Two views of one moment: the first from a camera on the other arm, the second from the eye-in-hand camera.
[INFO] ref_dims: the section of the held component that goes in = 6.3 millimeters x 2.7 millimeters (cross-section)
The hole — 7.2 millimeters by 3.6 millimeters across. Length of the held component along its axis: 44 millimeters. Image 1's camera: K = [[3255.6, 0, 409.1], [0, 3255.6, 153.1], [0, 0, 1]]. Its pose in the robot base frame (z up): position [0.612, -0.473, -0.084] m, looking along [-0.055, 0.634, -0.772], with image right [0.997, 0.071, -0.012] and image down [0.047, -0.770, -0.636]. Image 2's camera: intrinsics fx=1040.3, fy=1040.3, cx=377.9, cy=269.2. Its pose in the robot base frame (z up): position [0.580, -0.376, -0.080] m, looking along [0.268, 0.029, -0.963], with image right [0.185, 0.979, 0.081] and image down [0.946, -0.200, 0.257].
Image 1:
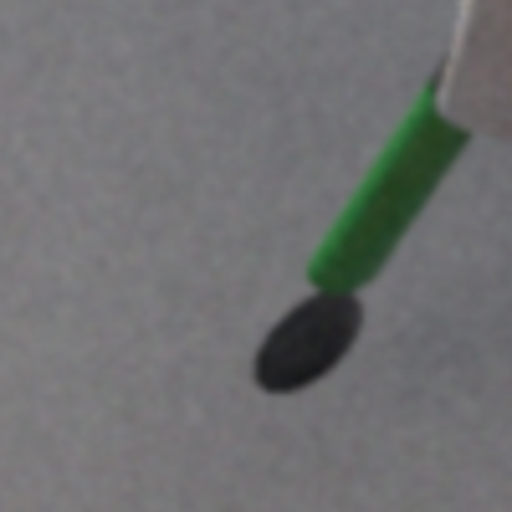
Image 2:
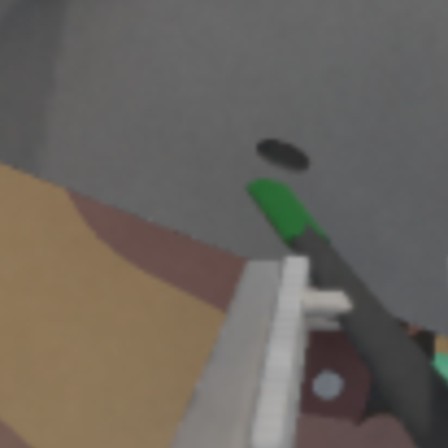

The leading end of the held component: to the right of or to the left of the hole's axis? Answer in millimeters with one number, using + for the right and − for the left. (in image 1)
0.7
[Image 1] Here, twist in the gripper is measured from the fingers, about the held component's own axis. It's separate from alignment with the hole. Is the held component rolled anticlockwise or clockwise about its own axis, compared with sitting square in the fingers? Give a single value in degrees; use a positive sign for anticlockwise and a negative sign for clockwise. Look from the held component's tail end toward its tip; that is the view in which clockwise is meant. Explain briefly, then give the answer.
Across its tip, its midline runs from x=320, y=250 to x=365, y=288
Square in the fingers, that would run from x=317, y=256 to x=368, y=281
So it's rolled about 29° clockwise
So: -29
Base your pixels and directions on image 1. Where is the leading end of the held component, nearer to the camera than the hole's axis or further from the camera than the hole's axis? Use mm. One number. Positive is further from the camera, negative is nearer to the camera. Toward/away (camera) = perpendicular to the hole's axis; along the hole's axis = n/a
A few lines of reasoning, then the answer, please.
Image 1: tip at x=342, y=269, hole at x=308, y=341
Image 2: tip at x=267, y=188, hole at x=283, y=156
Let g be the gap along the axis, d the offset away from image 1's camera, and s the offset to the right in image 1
s ≈ 0.7 mm
In image 1 it looks 3.6 mm out along the axis: 0.5 g + 0.87 d = 3.6
In image 2 it looks -0.9 mm across the axis (right is positive): 0.95 d + 0.33 s = -0.9
Solving: g = 9.3 mm, d = -1.2 mm
So: -1.2
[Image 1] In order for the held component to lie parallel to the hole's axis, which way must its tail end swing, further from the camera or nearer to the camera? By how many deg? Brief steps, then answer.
Tip at x=342, y=269
10 mm back along its center line: x=453, y=104
If it were straight, that would be at x=371, y=152
The difference has a component of 87.1 px further from the camera
At about 19.05 px/mm, that's 87.1 / 19.05 = 4.6 mm
Its tail end leans asin(4.6 / 10) = 27° that way, so its tip points nearer to the camera
So: nearer, 27°
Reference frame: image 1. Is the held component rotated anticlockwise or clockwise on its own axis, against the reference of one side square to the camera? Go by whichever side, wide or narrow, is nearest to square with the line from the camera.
clockwise
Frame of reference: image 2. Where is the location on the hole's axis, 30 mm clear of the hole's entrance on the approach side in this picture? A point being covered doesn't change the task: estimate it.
x=258, y=254
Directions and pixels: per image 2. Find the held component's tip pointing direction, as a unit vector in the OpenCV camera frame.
[-0.48, -0.60, 0.64]
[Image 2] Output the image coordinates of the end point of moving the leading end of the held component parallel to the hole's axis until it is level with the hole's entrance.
x=274, y=162
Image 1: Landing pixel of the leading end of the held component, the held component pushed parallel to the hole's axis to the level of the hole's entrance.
x=319, y=365
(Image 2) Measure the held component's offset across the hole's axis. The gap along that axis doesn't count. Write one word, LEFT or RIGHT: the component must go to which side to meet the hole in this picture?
RIGHT
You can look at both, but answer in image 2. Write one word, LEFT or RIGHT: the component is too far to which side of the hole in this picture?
LEFT
